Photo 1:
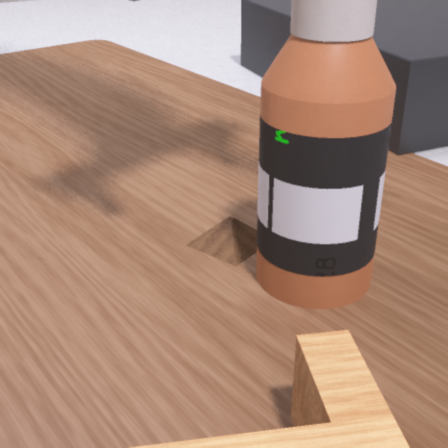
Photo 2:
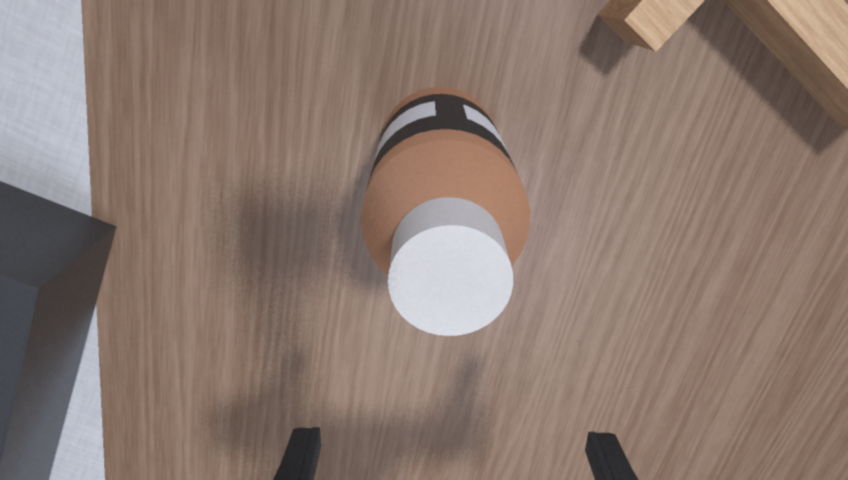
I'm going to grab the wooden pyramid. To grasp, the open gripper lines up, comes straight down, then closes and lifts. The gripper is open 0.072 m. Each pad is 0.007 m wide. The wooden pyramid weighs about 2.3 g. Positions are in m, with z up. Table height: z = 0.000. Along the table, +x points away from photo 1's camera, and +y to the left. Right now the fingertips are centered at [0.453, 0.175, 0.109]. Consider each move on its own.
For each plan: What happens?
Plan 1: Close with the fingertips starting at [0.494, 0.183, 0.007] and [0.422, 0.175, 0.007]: It slips out of the fingers as they lift.
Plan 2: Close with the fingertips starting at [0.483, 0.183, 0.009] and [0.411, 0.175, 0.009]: It slips out as the fingers close.
